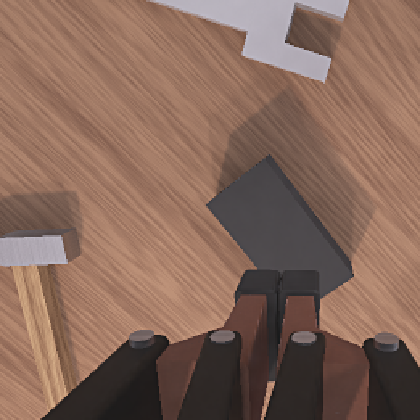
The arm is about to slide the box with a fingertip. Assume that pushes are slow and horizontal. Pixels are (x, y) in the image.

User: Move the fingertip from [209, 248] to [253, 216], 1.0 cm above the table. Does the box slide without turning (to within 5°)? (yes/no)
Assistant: no
